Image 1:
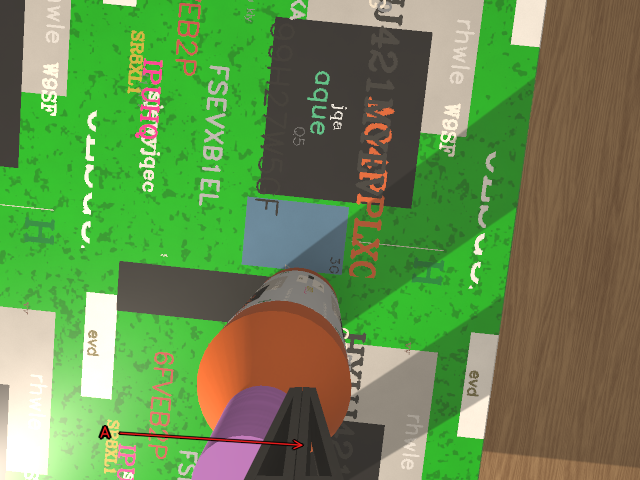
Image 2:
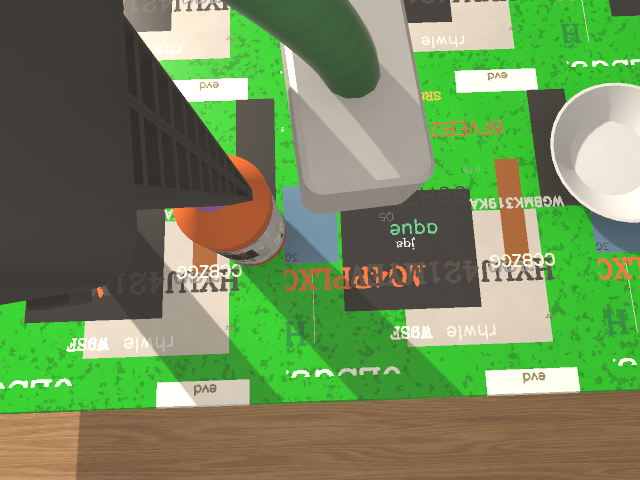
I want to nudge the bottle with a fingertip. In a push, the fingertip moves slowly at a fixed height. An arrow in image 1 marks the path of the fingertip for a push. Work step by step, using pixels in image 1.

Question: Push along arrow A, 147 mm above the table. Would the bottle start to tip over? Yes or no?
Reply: Center of mass: (287, 342)
Path: (119, 433) to (301, 445)
The push is 147 mm up, and the edge of the base is 32 mm past the center of mass.
Tipping takes table friction over about 0.2, and most tables have more.
Answer: Yes
